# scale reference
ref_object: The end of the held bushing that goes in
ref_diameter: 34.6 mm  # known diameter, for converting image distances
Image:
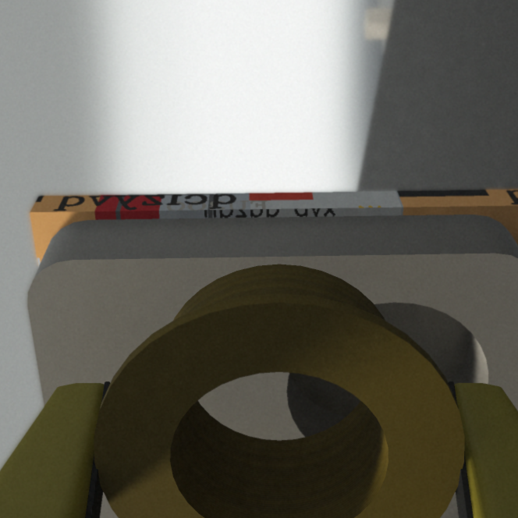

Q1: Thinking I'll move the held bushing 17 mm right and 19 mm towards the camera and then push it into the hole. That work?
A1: No. That move goes the wrong way. Shift the held bushing 17 mm right and 19 mm away from the camera. Then slide it straight in.
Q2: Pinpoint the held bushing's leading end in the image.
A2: (279, 367)
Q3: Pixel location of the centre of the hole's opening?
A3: (387, 389)
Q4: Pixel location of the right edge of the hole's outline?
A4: (488, 373)
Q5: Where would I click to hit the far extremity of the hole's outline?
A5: (397, 465)
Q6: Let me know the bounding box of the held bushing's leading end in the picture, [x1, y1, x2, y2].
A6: [162, 265, 395, 456]
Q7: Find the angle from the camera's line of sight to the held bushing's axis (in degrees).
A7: 35°
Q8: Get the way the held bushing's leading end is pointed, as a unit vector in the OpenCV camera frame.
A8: [0.00, -0.48, 0.88]
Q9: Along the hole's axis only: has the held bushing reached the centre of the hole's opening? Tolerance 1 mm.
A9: No
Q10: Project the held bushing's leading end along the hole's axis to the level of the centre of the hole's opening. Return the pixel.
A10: (275, 310)
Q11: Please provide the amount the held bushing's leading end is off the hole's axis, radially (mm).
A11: 25 mm
